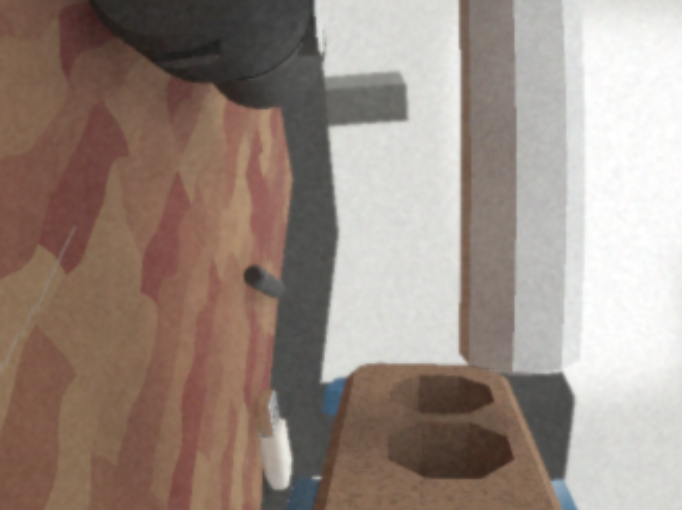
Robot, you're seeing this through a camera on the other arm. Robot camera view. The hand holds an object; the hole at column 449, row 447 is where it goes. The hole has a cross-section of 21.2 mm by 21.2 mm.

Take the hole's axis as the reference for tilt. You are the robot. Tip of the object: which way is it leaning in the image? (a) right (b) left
a
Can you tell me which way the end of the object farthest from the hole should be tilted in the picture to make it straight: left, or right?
Right
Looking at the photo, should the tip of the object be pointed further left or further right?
It should be pointed further left.
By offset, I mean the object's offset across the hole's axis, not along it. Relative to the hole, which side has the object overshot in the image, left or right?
Right
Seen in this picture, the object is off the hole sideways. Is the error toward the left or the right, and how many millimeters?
Toward the right, 11.1 mm
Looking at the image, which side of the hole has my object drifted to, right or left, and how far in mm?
Right, 11.1 mm
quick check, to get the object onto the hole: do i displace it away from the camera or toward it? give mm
toward the camera, 12.4 mm
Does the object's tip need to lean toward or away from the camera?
It needs to lean away from the camera.
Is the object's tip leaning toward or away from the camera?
It's leaning toward the camera.
